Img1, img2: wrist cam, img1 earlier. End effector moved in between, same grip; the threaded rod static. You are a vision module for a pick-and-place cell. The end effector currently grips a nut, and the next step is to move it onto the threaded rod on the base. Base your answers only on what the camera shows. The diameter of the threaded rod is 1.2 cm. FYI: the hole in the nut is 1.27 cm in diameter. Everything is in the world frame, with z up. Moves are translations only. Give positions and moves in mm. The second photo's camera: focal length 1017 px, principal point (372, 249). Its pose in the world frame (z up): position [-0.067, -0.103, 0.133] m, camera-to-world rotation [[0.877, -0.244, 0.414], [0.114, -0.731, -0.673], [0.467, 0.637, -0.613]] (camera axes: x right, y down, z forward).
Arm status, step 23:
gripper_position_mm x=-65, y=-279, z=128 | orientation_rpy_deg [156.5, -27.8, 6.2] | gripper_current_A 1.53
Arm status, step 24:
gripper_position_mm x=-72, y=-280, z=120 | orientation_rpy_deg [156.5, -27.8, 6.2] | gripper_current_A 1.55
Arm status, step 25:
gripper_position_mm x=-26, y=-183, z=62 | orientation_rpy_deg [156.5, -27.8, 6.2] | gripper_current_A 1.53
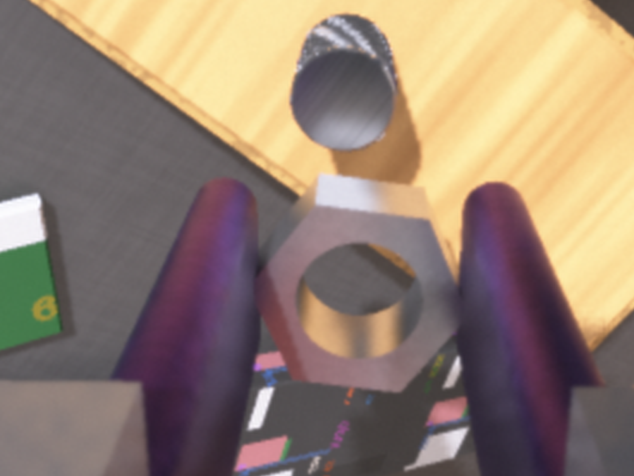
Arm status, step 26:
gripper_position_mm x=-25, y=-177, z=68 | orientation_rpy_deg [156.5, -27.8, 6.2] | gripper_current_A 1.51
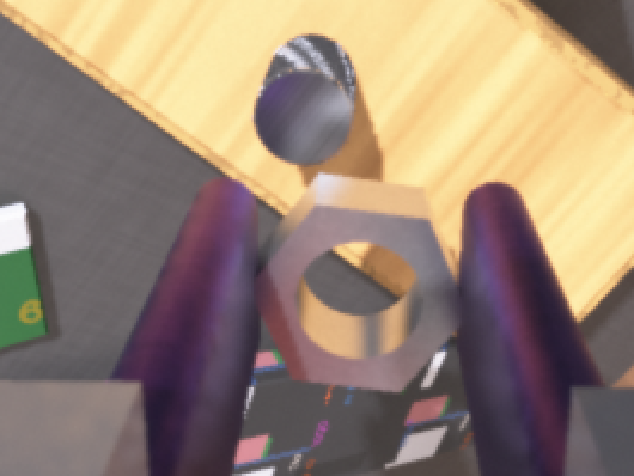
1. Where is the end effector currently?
x=-25, y=-177, z=68
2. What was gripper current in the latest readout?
1.51 A
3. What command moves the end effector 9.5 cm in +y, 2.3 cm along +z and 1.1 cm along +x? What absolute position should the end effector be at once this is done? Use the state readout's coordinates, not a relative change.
x=-14, y=-82, z=91
